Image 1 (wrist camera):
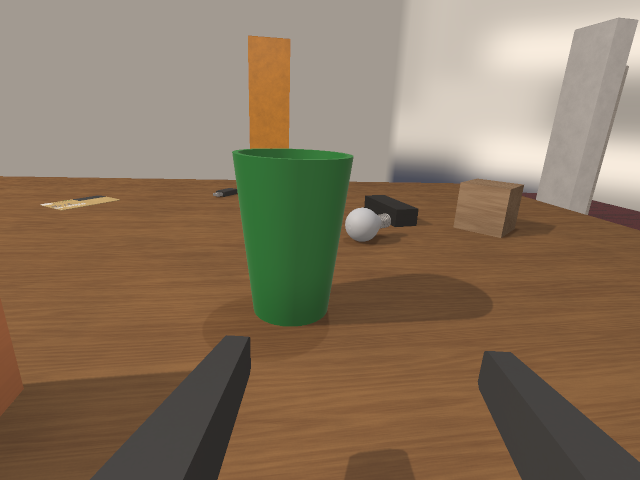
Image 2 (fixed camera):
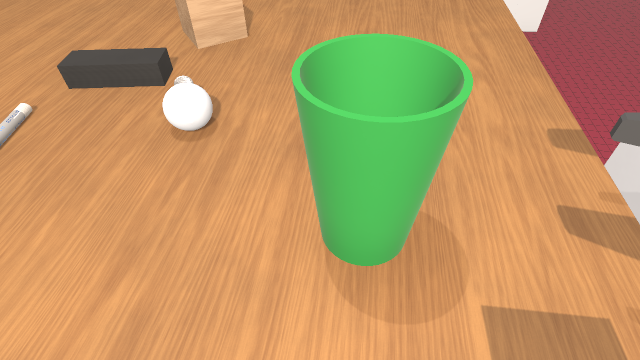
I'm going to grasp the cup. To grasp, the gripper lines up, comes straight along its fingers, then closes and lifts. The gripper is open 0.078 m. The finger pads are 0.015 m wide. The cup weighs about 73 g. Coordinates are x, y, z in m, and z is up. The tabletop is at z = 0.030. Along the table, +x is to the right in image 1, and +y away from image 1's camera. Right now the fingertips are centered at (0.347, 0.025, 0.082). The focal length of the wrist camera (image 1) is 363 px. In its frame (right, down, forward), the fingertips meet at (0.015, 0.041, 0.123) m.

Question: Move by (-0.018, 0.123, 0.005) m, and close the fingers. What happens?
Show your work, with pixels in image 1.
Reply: Open fingertips: (257, 231) and (375, 237)
Their height above the table: 0.058 m
Way in: a finger hits the cup at (251, 229).
Answer: A finger hits the cup on the way in.

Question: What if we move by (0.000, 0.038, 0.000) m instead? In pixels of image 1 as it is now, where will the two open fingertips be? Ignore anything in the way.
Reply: (266, 300) and (444, 310)

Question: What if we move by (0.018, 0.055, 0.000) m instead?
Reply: (308, 285) and (470, 294)

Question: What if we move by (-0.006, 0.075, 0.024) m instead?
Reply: (263, 224) and (415, 231)

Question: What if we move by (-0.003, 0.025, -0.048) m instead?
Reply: (257, 409) and (431, 420)
